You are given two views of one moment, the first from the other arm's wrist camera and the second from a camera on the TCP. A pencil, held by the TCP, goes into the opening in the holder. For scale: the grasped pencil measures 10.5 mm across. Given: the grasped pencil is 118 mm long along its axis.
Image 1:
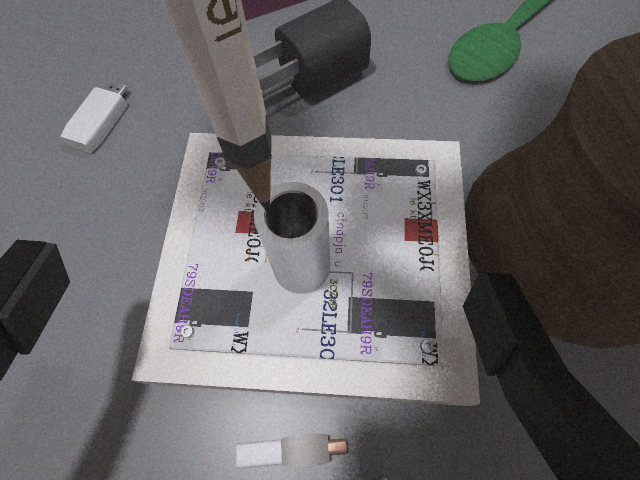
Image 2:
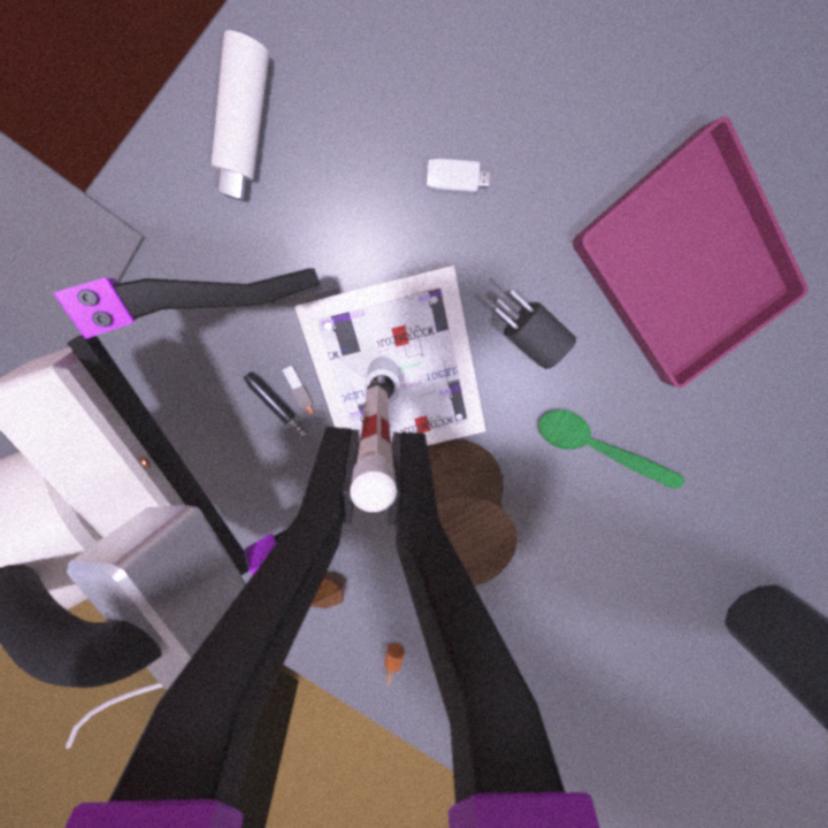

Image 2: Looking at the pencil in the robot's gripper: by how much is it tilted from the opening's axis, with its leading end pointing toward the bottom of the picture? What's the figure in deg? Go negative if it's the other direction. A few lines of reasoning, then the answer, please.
Leading end at x=376, y=380
50 mm back along its center line: x=375, y=408
If it were straight, that would be at x=372, y=411
The difference has a component of 2.3 px toward the top of the picture
At about 2.38 px/mm, that's 2.3 / 2.38 = 1.0 mm
Its rear end leans asin(1.0 / 50) = 1° that way, so its leading end points toward the bottom of the picture
So: 1
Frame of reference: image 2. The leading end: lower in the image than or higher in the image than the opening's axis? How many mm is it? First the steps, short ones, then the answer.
Leading end at x=376, y=380, opening at x=382, y=387
Gap along the axis ≈ 4.3 mm
Pushed straight in, it lands at x=376, y=378
Its miss has a component of 8.9 px toward the top of the picture
Scale that way ≈ 1.81 px/mm
Offset = 8.9 / 1.81 = 4.9 mm
So: higher, 4.9 mm
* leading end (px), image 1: x=267, y=210
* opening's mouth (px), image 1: x=291, y=213
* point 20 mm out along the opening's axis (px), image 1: x=282, y=171
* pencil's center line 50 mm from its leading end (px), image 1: x=216, y=43
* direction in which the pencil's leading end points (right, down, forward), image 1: [0.05, 0.44, 0.90]
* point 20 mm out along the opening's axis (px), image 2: x=381, y=398
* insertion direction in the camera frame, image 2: [-0.06, -0.32, 0.94]
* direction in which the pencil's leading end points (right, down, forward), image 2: [-0.09, -0.31, 0.95]
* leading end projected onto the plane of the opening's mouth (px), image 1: x=270, y=218
